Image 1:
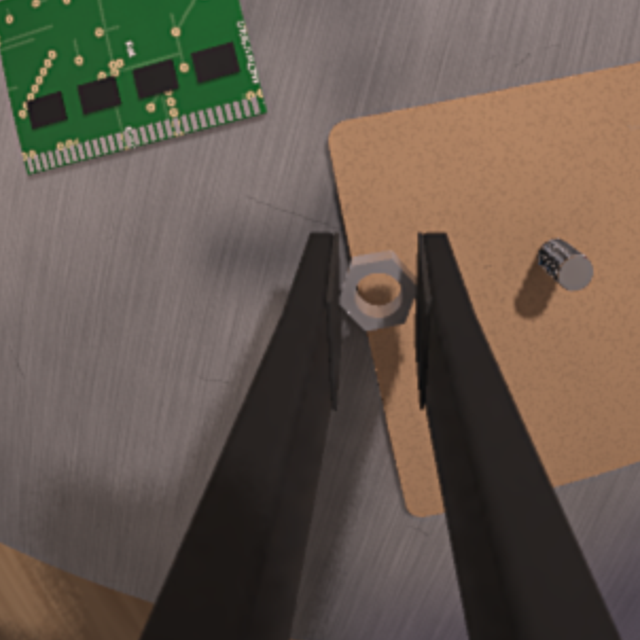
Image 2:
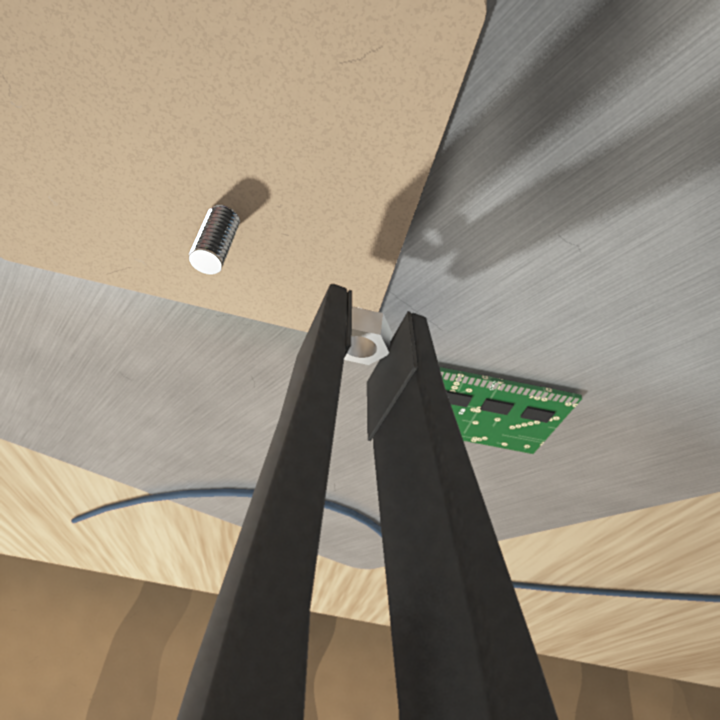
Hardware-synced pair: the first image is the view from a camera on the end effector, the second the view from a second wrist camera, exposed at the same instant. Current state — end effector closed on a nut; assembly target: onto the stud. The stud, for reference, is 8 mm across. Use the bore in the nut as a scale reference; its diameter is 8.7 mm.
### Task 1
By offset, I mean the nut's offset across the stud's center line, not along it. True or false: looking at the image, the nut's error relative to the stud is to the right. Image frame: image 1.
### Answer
False
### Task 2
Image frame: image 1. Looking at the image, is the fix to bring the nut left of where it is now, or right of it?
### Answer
The fix is to bring it right.
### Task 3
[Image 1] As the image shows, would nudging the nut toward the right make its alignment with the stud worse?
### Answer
No
